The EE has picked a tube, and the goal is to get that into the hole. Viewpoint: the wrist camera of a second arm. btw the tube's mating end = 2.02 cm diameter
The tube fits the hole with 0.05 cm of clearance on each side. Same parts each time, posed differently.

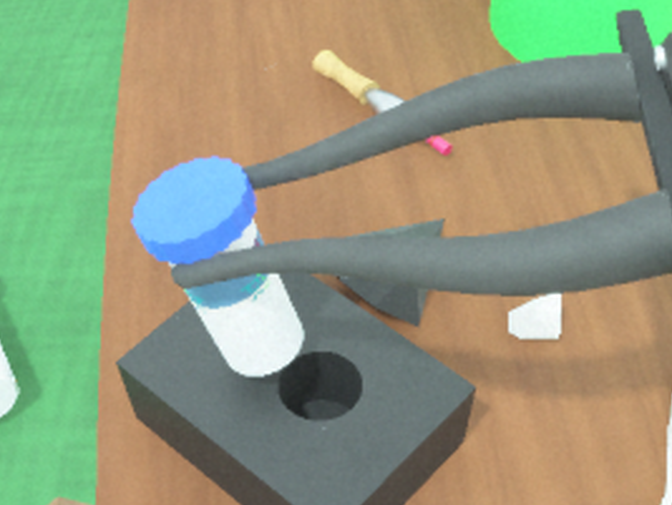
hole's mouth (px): [320, 385]

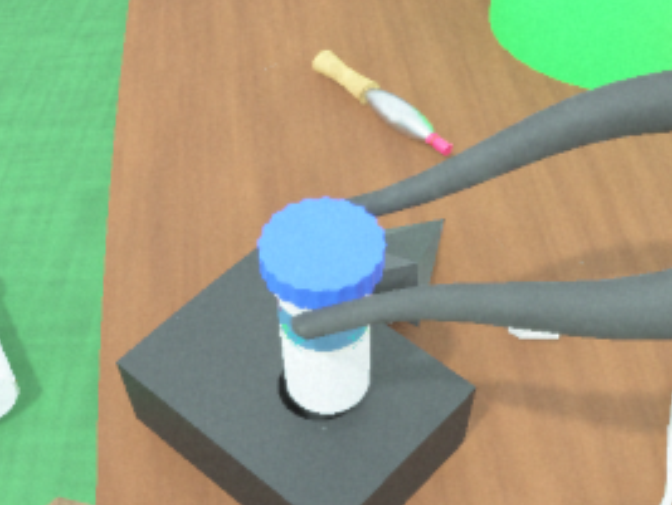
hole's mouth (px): [320, 385]

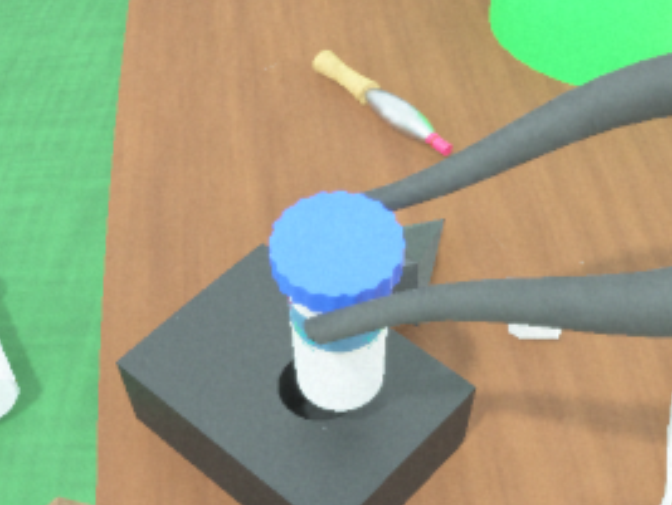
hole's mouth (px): [320, 385]

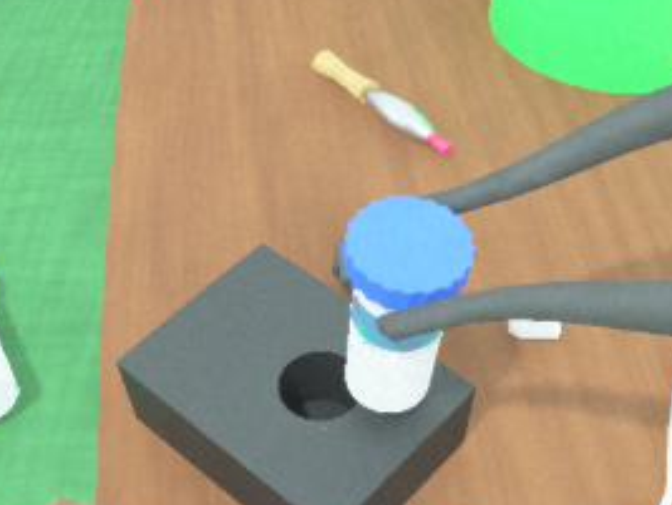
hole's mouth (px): [320, 385]

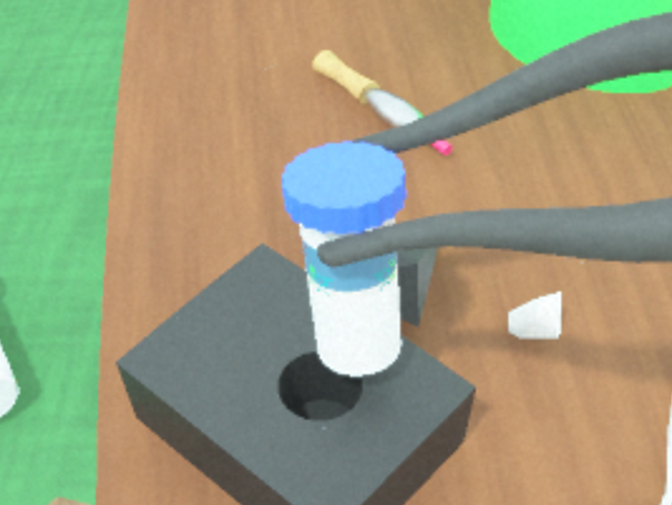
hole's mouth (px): [320, 385]

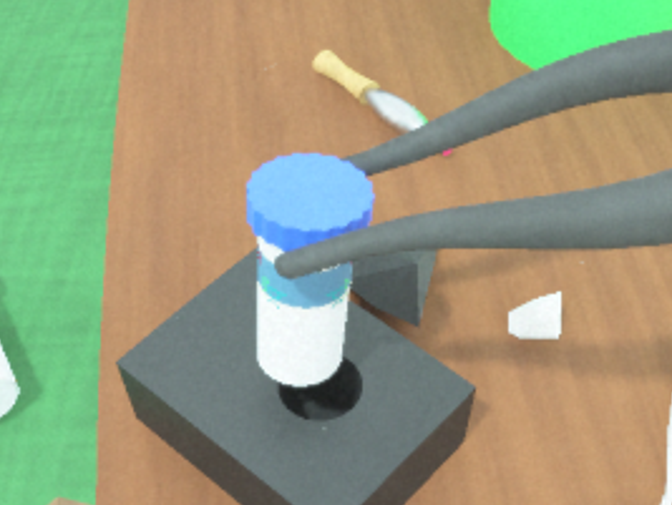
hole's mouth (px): [320, 385]

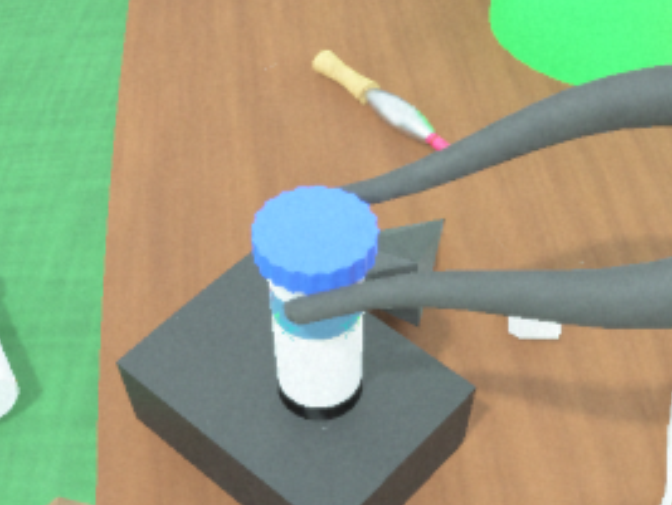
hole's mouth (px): [320, 385]

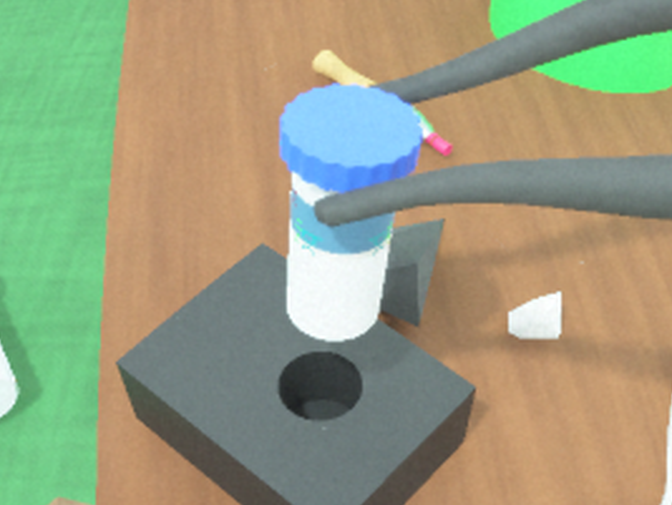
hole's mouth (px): [320, 385]
